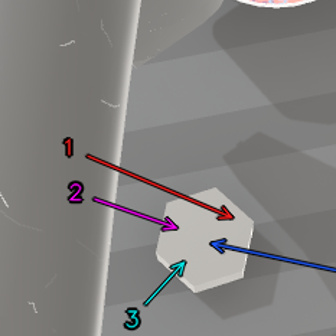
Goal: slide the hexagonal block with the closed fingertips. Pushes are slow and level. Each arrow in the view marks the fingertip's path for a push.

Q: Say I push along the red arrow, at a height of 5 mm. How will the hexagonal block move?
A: It slides, and turns clockwise by about 35° (seen from above).

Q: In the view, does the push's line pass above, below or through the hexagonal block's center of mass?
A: Above it

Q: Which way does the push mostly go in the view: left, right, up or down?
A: right

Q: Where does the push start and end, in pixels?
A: From (87, 156) to (231, 217)
